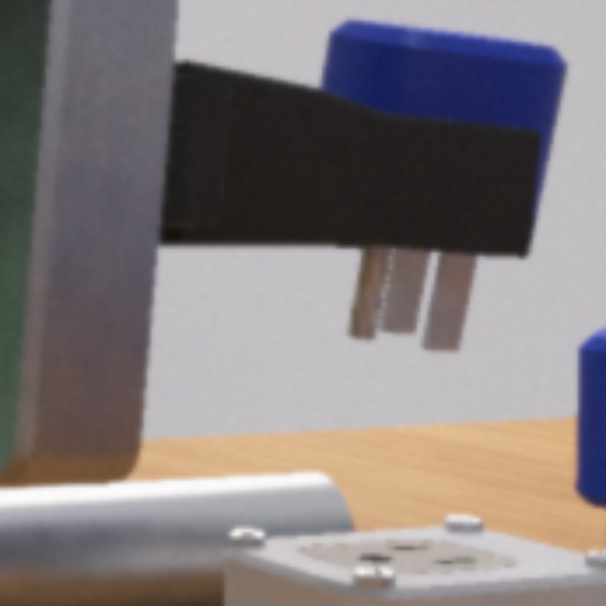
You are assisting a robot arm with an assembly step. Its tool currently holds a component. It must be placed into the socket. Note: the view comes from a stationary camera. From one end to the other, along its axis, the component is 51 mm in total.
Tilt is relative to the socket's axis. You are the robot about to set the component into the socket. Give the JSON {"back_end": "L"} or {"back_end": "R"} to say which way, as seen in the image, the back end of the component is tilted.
{"back_end": "R"}
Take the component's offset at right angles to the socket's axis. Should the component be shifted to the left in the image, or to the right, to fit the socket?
It should be shifted to the right.
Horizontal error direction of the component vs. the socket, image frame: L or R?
L
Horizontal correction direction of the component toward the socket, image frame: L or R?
R
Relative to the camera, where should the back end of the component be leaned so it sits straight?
Away from the camera
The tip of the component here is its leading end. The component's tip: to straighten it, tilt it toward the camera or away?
Toward, by 4°.
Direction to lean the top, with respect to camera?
Away from the camera.
